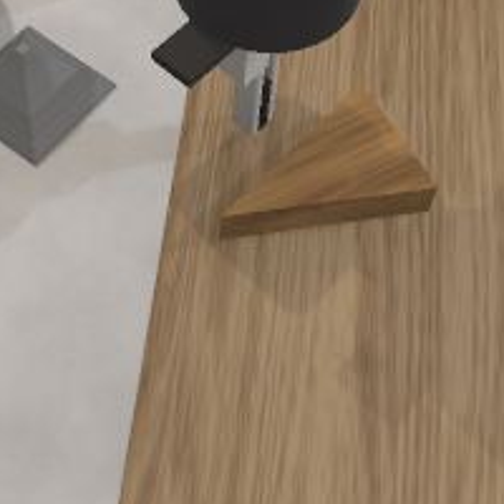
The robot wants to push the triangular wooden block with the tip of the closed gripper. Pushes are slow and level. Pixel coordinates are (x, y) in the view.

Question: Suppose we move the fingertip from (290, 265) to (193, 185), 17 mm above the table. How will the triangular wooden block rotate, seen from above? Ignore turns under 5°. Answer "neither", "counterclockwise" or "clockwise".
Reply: clockwise
